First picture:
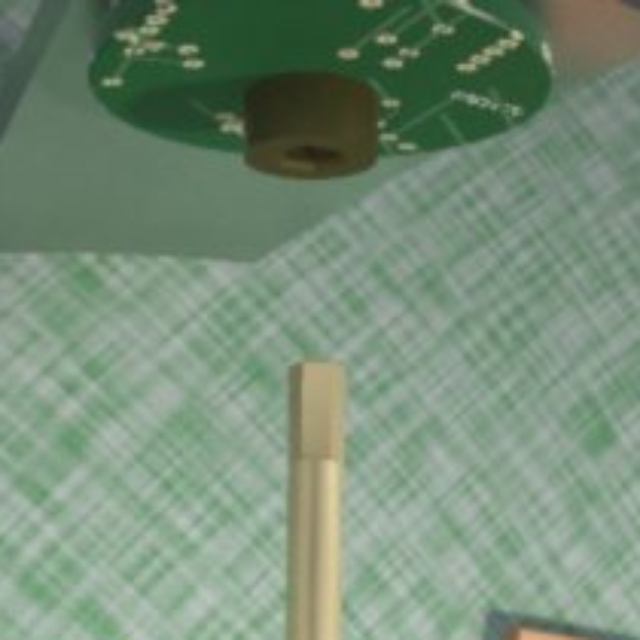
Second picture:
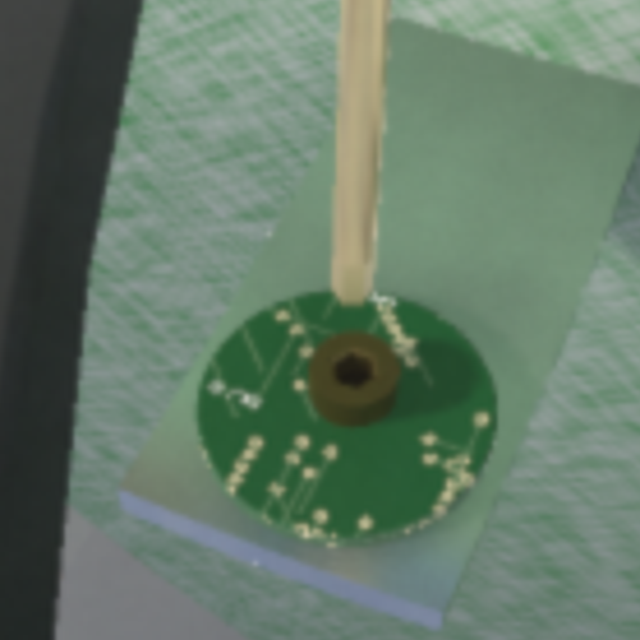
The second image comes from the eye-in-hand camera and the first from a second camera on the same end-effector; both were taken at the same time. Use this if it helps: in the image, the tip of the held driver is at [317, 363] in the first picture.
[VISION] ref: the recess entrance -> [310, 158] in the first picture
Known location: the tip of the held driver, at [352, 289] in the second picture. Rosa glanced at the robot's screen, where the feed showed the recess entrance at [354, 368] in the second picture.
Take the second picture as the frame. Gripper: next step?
Turn the held driver 24 deg clockwise, as seen from its back end. Shift the held driver 0.001 m to the right. Then slide it straight in.
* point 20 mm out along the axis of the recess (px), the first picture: [309, 345]
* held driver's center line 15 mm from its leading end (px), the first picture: [314, 514]
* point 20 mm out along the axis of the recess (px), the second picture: [357, 297]
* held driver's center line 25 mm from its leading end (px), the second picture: [357, 183]
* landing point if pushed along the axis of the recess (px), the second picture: [349, 366]
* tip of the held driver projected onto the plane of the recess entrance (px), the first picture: [318, 159]
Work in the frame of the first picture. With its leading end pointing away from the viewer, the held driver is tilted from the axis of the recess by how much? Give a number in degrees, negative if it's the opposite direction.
0
